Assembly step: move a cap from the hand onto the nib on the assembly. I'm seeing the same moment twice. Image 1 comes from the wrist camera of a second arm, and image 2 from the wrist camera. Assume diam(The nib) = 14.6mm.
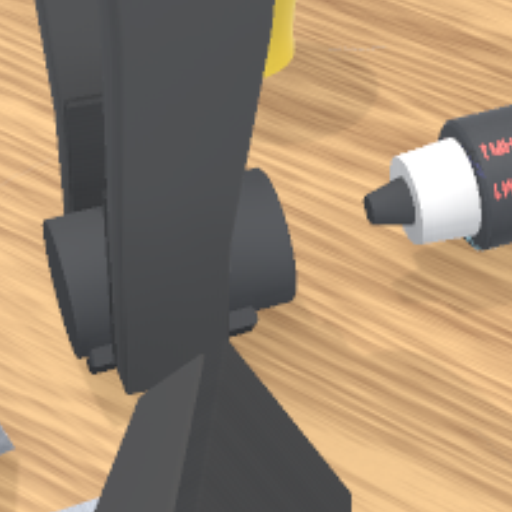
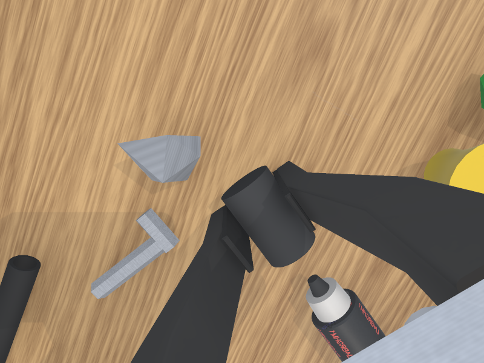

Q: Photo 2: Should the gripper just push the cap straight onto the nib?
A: Yes. It's lined up and straight, so slide it straight on.
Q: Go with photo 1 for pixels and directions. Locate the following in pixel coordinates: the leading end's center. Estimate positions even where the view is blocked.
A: [275, 234]
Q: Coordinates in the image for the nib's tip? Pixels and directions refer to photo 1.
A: [368, 210]
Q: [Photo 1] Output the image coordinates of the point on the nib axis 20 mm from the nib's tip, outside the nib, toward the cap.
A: [234, 245]
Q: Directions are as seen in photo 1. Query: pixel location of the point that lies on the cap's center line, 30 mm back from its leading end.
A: [65, 288]
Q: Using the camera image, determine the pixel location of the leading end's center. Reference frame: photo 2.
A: [292, 249]
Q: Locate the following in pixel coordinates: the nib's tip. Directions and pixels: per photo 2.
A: [312, 278]
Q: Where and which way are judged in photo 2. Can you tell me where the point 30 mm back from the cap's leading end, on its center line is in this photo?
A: [244, 183]
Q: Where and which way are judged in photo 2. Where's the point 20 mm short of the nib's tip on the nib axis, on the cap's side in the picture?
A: [282, 237]
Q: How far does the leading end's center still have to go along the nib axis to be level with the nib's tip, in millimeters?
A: 14 mm
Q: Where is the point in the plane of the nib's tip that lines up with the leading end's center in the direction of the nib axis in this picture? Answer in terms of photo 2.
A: [313, 277]
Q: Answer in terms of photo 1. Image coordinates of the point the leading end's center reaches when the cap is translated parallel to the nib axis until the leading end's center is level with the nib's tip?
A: [367, 210]
